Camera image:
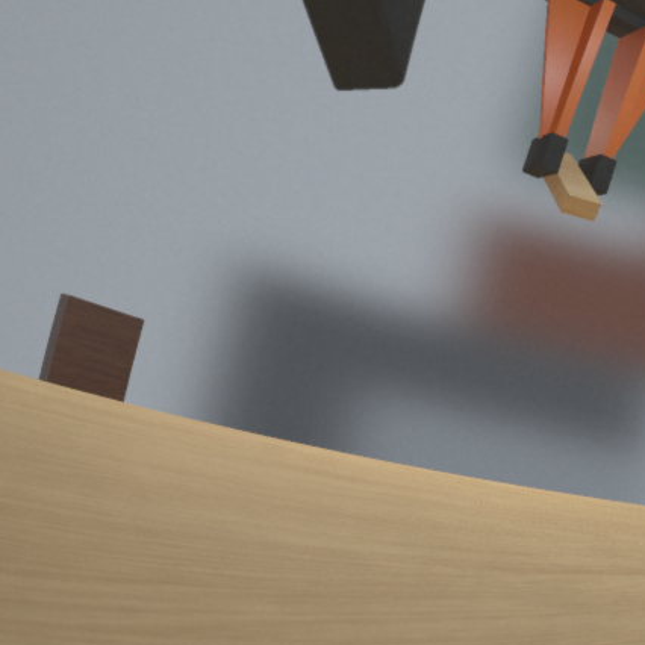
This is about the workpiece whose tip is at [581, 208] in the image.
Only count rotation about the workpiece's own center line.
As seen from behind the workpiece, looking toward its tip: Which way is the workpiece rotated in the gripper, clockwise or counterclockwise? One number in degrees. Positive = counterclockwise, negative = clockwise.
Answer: -6
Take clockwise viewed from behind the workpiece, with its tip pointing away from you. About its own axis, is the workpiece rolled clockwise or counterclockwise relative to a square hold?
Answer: Clockwise
